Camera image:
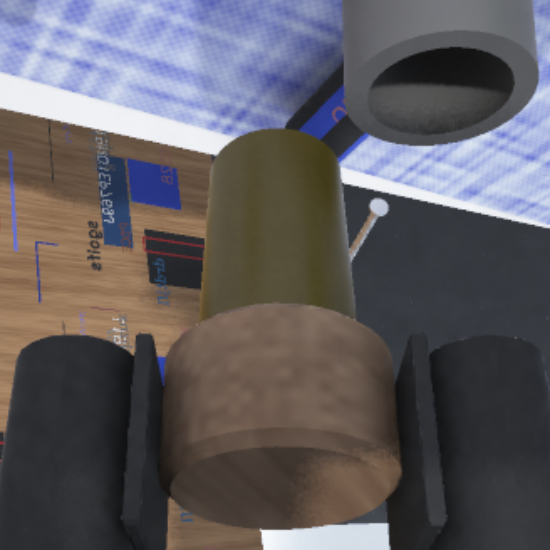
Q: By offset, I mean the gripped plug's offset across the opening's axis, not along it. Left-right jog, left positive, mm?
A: -16.5 mm
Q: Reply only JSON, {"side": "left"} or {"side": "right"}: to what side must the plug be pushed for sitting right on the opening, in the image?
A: {"side": "right"}
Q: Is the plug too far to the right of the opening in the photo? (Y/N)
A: N
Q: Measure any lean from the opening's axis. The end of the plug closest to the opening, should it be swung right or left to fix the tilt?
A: It should be swung right.
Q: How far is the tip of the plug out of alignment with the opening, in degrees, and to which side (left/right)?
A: 2 degrees, left
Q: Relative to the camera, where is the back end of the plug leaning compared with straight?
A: Toward the camera
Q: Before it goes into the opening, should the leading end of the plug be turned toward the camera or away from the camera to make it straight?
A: toward
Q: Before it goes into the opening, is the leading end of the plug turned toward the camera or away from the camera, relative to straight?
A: away
